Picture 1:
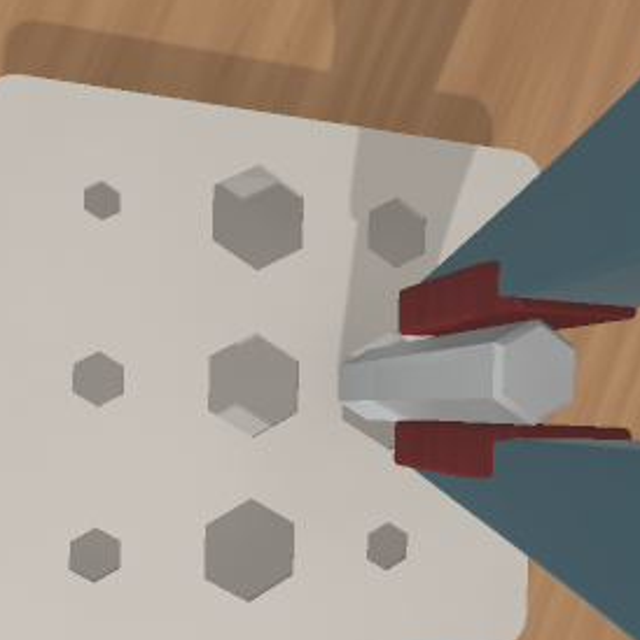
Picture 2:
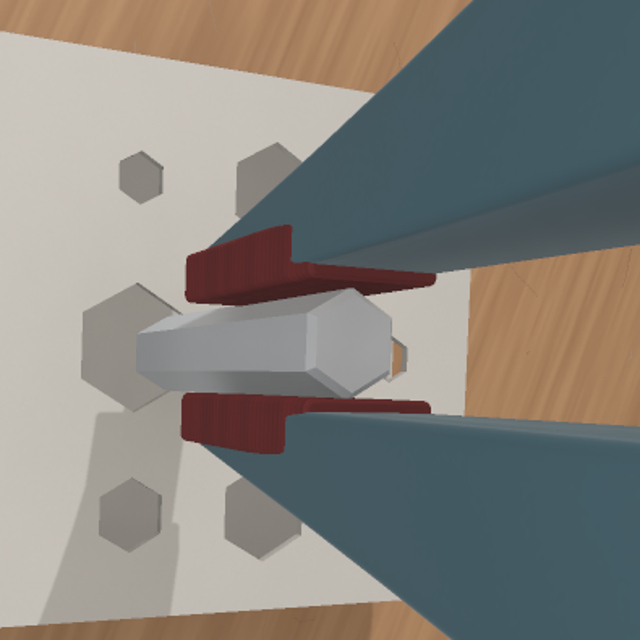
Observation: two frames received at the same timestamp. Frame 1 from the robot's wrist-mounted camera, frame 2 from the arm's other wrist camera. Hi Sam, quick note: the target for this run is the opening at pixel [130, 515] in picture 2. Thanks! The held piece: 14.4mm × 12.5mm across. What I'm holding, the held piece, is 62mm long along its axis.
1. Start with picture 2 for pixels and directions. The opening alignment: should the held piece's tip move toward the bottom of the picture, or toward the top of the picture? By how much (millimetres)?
32 mm down

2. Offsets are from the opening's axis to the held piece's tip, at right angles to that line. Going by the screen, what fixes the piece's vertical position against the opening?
Bring it lower

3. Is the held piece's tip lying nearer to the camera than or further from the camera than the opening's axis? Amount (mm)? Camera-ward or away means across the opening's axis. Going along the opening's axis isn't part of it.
0 mm

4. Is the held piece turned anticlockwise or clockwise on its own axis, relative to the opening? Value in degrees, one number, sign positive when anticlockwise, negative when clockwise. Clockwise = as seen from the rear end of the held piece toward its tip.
0

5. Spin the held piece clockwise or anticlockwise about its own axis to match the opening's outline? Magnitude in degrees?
0°
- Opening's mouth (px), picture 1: [397, 232]
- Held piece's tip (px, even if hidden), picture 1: [366, 384]
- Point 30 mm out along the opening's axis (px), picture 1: [468, 195]
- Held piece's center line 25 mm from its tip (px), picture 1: [418, 380]
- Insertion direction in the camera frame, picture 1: [-0.32, -0.04, 0.95]
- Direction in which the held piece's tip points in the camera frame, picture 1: [-0.32, -0.03, 0.95]
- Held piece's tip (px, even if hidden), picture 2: [164, 353]
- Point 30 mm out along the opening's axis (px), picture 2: [195, 546]
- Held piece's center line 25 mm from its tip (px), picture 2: [221, 350]
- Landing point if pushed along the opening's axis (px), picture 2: [164, 353]
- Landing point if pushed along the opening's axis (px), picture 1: [365, 384]

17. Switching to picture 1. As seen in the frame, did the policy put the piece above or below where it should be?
Below

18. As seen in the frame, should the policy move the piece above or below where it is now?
Above

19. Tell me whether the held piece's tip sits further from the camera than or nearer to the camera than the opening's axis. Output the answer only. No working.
Nearer

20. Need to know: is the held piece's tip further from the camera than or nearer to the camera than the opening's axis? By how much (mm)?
16 mm nearer
